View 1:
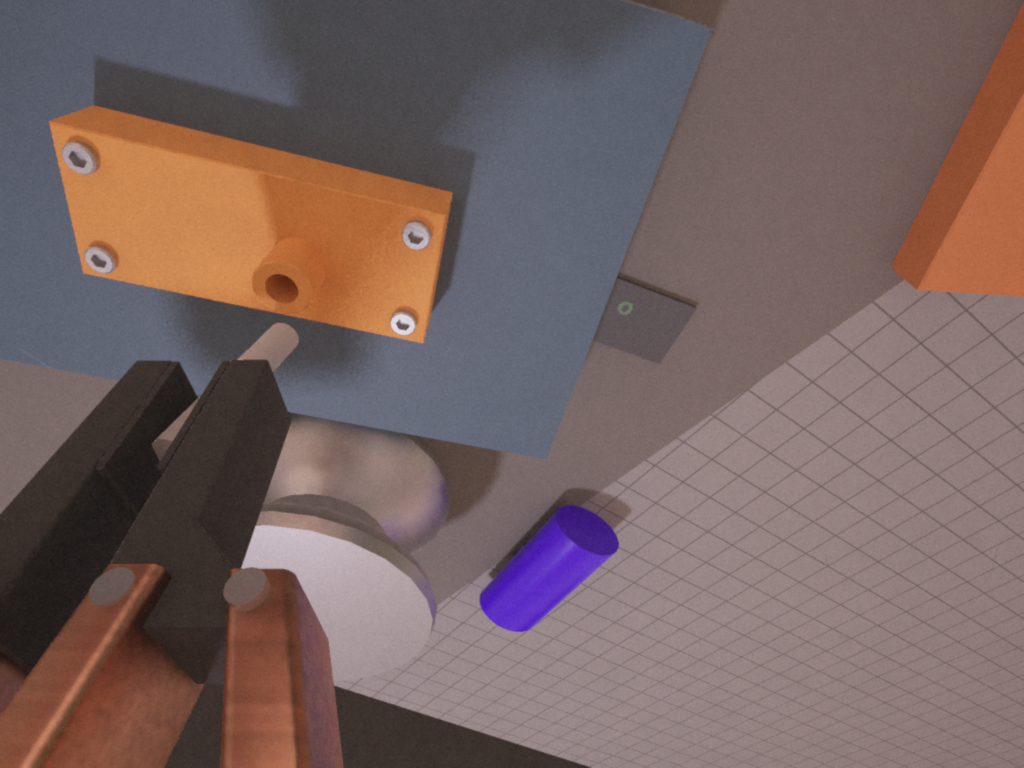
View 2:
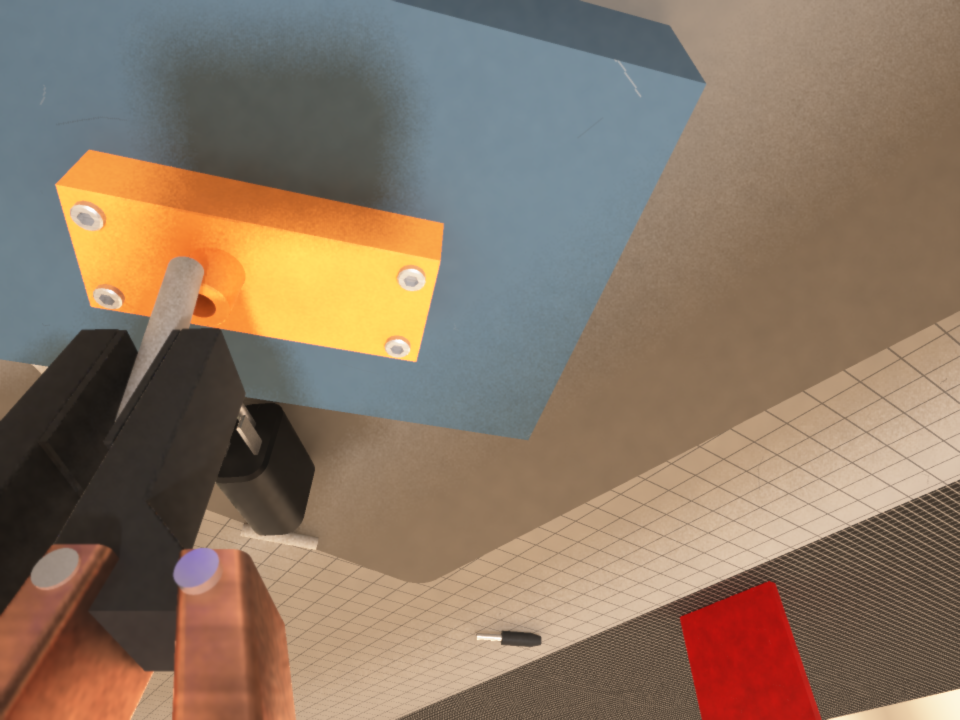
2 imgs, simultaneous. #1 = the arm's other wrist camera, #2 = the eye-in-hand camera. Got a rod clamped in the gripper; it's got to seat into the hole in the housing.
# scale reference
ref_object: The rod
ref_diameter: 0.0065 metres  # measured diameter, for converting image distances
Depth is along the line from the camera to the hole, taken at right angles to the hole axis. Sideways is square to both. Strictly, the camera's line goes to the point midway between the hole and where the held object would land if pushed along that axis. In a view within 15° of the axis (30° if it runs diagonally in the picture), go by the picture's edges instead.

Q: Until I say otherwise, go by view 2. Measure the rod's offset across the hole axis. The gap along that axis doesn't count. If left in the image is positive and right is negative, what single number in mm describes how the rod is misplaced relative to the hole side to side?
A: +5.2 mm
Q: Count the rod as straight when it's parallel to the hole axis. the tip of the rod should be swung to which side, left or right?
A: right
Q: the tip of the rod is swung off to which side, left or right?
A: left
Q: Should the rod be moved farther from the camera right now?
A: Yes
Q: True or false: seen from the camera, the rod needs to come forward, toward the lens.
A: False
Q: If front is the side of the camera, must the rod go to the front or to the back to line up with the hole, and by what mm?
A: To the back, 9.4 mm.
